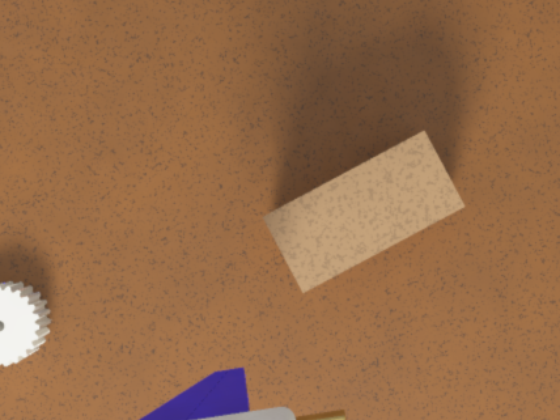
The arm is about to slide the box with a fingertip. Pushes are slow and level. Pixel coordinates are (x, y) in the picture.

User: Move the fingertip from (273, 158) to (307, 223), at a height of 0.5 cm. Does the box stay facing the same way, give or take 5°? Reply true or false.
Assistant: false
